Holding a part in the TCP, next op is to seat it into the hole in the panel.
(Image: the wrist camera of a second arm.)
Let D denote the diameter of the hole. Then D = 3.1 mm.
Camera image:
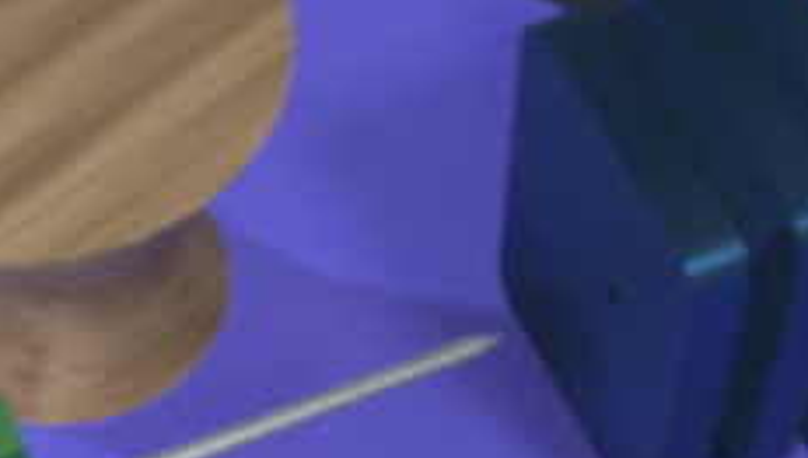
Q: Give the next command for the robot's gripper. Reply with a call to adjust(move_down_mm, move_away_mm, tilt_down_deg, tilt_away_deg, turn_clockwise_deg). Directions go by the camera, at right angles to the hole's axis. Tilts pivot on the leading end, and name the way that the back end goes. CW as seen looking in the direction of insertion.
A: adjust(0.2, 0.0, 0, 1, 0)
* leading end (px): (501, 336)
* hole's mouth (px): (613, 295)
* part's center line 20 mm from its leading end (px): (347, 394)
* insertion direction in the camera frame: [0.90, -0.38, 0.21]
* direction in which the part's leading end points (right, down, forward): [0.90, -0.37, 0.23]
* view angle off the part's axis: 72°
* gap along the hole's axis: 14.9 mm
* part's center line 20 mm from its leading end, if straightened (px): (347, 396)
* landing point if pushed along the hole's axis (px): (612, 293)
